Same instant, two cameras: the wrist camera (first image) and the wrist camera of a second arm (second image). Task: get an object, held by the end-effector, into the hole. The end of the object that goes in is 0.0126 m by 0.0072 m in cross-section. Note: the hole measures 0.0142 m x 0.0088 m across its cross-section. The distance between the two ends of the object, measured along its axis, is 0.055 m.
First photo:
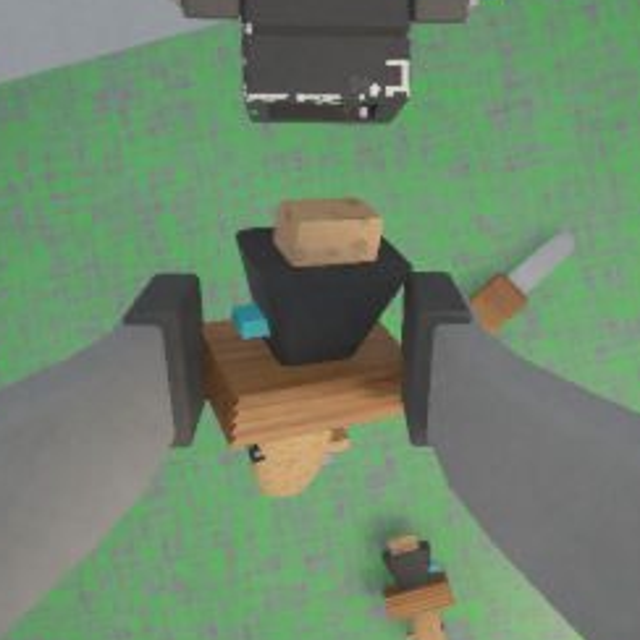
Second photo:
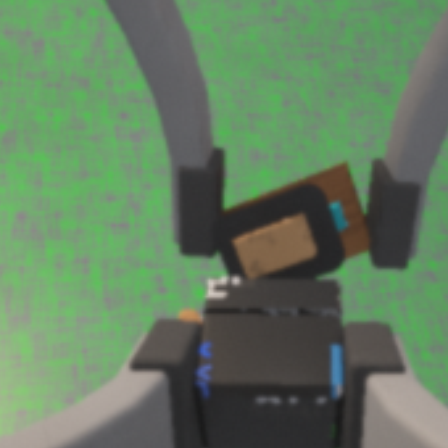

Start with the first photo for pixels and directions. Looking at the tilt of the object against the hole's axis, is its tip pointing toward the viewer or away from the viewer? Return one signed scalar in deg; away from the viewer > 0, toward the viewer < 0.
-27

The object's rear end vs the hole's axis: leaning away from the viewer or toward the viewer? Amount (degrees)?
27° away

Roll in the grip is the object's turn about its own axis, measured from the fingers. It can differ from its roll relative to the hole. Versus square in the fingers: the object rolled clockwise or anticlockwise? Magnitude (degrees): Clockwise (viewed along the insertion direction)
25° clockwise

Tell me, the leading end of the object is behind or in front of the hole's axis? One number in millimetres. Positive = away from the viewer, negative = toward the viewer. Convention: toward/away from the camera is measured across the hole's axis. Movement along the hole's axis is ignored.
-3.2

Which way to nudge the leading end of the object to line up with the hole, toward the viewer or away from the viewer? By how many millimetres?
3.2 mm away

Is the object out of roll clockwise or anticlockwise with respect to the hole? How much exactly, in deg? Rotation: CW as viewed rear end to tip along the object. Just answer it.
23° clockwise

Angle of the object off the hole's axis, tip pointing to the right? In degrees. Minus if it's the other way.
9
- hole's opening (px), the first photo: (323, 112)
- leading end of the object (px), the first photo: (331, 209)
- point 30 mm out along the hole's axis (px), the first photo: (324, 329)
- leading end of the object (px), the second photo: (272, 249)
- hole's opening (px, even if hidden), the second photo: (275, 314)
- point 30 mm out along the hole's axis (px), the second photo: (279, 211)
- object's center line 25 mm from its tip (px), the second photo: (292, 230)
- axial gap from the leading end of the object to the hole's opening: 13.3 mm
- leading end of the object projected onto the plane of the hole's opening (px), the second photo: (269, 299)
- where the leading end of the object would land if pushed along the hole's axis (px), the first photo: (331, 106)
